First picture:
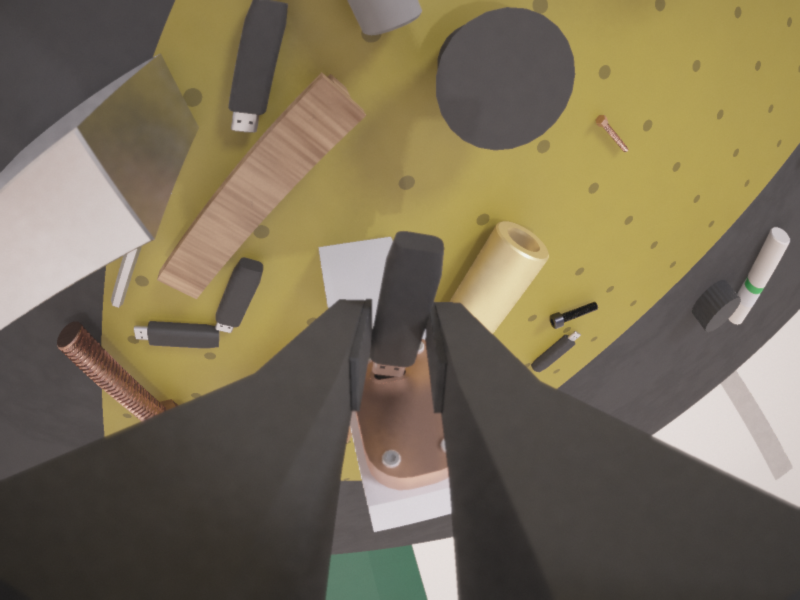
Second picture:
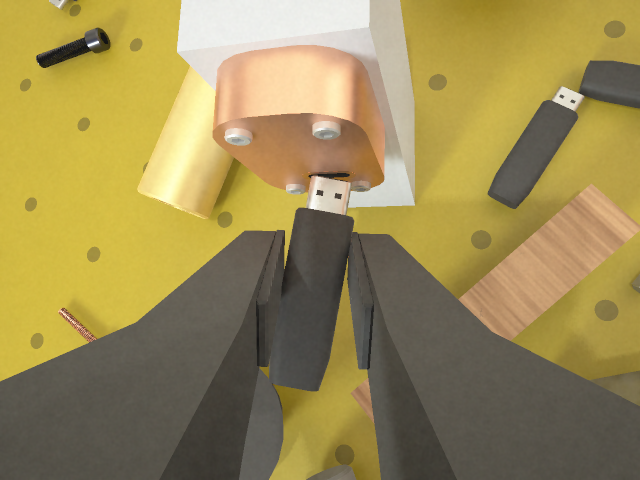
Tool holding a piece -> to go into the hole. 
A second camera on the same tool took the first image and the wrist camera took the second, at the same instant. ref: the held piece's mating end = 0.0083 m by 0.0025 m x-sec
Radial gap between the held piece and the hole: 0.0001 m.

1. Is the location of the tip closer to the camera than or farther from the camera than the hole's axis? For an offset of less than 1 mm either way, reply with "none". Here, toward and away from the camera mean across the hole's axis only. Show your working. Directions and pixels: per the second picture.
The second picture: tip at [331, 179], hole at [328, 175]
The first picture: tip at [387, 372], hole at [390, 373]
Let g be the gap along the axis, d the offset away from the second picture's camera, and s the offset to the right in the second picture
s ≈ 0.6 mm
In the second picture it looks 0.7 mm out along the axis: 0.95 g + 0.3 d = 0.7
In the first picture it looks 0.3 mm out along the axis: 0.54 g + 0.84 d = 0.3
Solving: g = 0.8 mm, d = -0.1 mm
So: none

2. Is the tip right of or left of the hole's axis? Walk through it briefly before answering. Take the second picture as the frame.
Tip at [331, 179], hole at [328, 175]
Gap along the axis ≈ 0.8 mm
Pushed straight in, it lands at [331, 175]
Its miss has a component of 3.0 px right
Scale that way ≈ 4.99 px/mm
Offset = 3.0 / 4.99 = 0.6 mm
So: right

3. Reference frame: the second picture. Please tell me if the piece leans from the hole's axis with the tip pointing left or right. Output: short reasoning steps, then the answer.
Tip at [331, 179]
30 mm back along its center line: [304, 328]
If it were straight, that would be at [327, 332]
The difference has a component of 24.0 px left
At about 5.21 px/mm, that's 24.0 / 5.21 = 4.6 mm
Its rear end leans asin(4.6 / 30) = 9° that way, so its tip points right
So: right

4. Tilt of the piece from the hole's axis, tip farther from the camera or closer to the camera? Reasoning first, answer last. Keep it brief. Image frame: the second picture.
If it were straight, the piece would be seen about 73° from end-on
It's seen about 80° from end-on
Its rear end leans 80 - 73 = 7° farther from the camera, so its tip points closer to the camera
So: closer

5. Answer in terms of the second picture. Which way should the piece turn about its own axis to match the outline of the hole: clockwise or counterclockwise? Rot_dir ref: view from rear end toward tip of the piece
counterclockwise
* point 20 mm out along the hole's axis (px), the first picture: [390, 325]
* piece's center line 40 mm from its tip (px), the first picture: [419, 244]
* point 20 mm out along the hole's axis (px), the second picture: [326, 275]
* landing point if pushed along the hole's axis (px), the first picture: [387, 373]

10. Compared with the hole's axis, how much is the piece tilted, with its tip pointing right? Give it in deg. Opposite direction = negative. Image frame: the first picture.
-9

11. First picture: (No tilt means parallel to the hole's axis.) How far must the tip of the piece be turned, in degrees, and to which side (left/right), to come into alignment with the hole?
9 degrees, right

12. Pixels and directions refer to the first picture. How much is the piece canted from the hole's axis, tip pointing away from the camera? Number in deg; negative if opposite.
-6

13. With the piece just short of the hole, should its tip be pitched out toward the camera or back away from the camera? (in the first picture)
Back away from the camera
